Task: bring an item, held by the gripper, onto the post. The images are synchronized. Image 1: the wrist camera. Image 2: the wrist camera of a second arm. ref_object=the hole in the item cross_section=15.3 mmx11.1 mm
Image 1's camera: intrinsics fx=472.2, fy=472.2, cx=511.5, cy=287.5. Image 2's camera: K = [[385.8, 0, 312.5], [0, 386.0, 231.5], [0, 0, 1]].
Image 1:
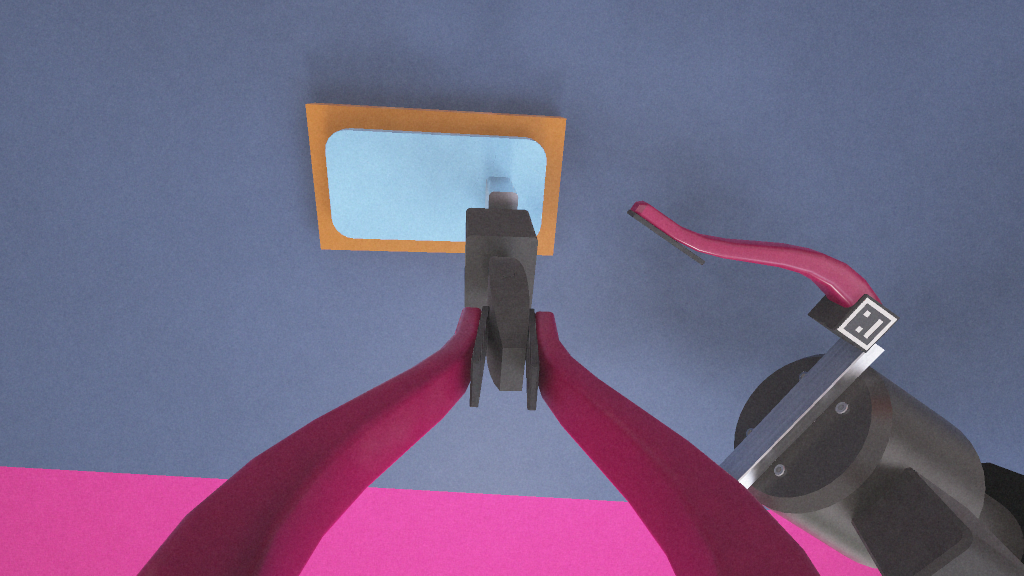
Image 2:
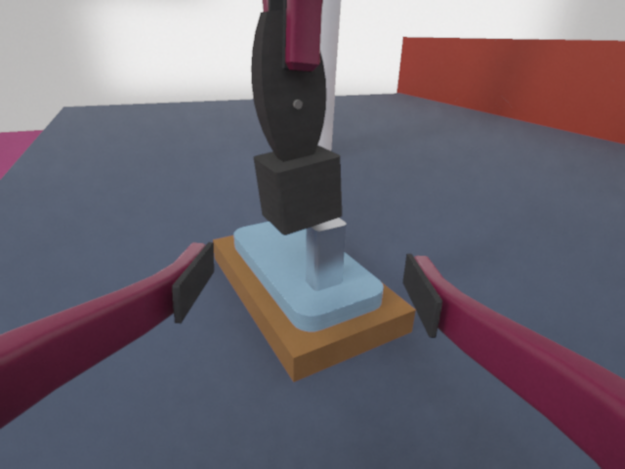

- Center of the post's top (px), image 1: (502, 212)
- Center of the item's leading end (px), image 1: (495, 243)
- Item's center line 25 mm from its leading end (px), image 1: (500, 274)
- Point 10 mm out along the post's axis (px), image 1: (504, 219)
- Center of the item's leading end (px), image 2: (301, 215)
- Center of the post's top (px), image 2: (326, 222)
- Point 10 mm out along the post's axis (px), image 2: (326, 200)
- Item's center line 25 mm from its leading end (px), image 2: (295, 156)
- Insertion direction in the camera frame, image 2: [-0.02, 0.89, 0.45]
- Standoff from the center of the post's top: 4.6 mm
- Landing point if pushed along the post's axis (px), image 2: (301, 225)
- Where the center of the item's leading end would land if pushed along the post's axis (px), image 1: (495, 239)
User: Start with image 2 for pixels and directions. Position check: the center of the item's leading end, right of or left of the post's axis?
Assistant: Left
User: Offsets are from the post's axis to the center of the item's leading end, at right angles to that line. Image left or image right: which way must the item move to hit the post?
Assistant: Image right
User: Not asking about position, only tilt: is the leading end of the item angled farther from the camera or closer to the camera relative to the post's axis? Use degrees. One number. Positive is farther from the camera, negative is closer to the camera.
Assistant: 3
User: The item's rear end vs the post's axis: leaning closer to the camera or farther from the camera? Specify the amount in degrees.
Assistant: 3° closer
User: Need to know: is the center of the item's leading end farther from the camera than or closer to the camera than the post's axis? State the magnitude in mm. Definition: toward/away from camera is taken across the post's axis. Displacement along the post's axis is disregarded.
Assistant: 3.2 mm closer
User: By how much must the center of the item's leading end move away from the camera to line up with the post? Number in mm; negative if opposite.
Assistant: 3.2
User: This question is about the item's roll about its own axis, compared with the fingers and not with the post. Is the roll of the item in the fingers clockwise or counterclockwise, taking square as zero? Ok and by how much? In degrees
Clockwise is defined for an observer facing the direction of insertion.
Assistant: 1° clockwise
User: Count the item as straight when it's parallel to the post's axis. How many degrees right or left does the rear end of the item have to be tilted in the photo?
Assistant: 5° right.
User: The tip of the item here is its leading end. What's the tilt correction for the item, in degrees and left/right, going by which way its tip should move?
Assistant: 5° left
